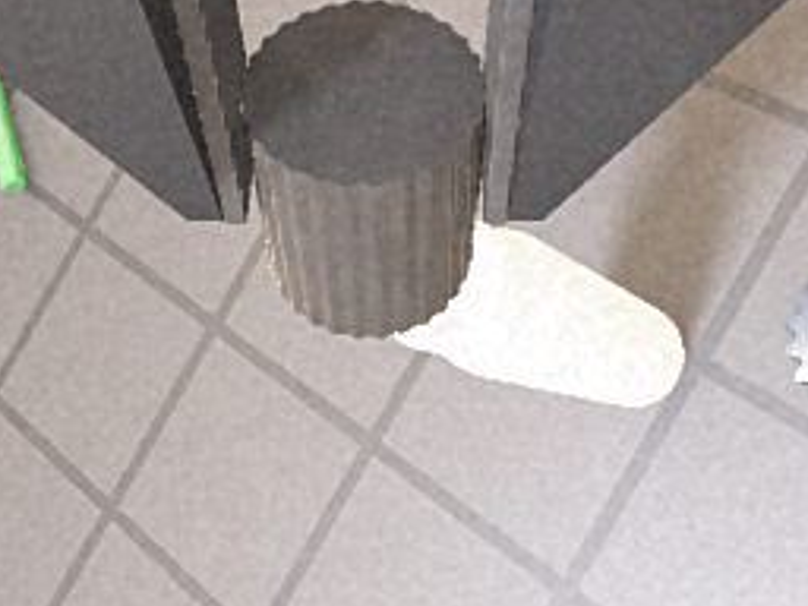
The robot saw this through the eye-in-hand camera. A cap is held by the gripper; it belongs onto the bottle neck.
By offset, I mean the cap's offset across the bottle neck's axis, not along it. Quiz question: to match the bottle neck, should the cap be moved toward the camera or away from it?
Toward it
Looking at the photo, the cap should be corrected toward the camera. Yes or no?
Yes
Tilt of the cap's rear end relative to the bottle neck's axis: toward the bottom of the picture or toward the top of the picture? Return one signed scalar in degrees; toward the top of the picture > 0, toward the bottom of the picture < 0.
30
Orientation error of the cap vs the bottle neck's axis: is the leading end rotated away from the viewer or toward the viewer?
away
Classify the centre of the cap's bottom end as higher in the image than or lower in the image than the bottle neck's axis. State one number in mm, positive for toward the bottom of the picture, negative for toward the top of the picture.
-0.5
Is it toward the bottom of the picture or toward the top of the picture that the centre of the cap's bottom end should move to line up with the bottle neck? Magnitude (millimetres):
down, 0.5 mm
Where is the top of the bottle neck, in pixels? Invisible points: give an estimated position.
[433, 277]
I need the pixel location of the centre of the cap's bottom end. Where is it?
[371, 248]
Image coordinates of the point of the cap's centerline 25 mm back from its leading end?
[364, 112]
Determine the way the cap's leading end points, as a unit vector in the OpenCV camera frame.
[0.00, 0.60, 0.80]
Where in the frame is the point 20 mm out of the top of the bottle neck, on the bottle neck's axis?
[363, 250]
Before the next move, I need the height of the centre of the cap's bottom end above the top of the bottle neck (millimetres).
16.4 mm
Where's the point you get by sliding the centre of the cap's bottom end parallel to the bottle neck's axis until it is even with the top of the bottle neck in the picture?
[428, 271]
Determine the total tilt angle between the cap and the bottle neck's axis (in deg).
33 degrees
